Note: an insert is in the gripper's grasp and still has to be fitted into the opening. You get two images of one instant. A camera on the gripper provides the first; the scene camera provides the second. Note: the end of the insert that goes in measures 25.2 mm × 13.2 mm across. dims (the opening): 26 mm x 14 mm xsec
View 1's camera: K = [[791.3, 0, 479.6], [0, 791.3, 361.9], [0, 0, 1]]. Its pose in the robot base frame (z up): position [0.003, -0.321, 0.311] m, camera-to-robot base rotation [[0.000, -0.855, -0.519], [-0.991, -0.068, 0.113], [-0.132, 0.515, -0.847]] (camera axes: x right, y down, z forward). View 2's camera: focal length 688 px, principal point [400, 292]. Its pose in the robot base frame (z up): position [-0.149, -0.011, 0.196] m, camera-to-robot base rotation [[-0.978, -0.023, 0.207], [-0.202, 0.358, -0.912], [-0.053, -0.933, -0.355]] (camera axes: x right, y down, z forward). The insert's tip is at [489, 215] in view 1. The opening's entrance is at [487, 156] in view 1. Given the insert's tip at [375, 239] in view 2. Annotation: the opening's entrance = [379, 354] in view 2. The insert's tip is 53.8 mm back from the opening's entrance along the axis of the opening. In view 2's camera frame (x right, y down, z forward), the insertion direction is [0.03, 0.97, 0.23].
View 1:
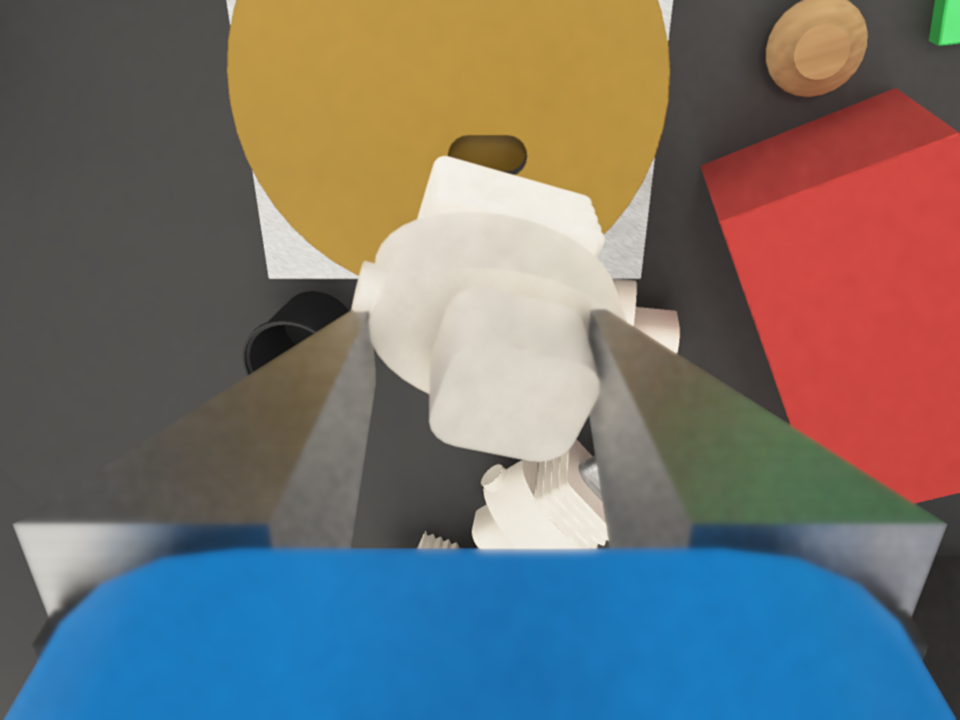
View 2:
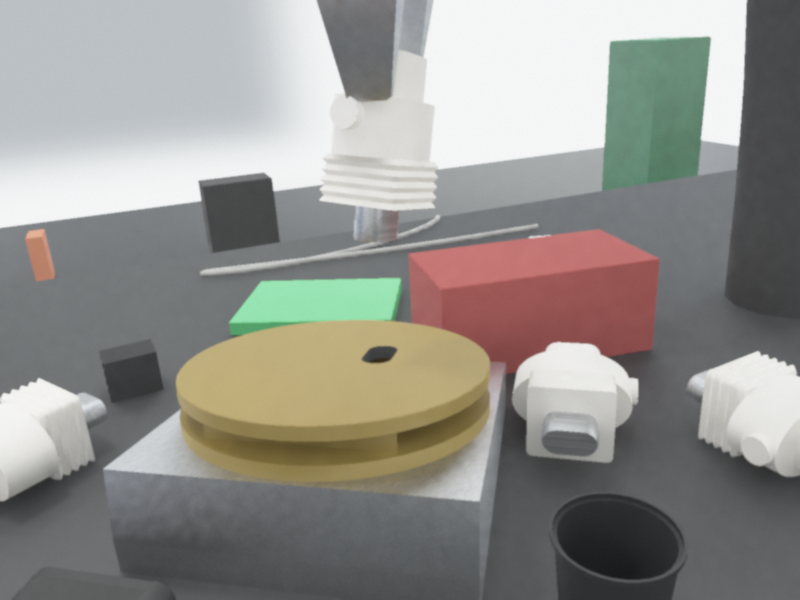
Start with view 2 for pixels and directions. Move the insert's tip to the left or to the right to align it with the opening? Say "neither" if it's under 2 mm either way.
neither
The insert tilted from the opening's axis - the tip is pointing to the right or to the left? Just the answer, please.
left
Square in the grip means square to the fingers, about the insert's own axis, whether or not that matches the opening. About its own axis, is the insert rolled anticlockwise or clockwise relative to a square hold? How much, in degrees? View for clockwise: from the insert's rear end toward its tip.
18° clockwise
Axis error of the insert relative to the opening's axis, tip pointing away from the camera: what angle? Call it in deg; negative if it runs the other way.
-1
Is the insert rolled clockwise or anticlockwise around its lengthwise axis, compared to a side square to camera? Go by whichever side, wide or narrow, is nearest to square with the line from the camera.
clockwise
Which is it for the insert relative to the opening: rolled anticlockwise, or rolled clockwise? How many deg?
18° clockwise
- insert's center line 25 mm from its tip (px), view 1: [495, 262]
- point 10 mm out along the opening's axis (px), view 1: [487, 165]
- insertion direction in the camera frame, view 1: [0.00, -0.52, 0.85]
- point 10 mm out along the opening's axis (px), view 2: [379, 333]
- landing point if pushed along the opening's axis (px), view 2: [379, 354]
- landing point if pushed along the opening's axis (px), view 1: [487, 156]
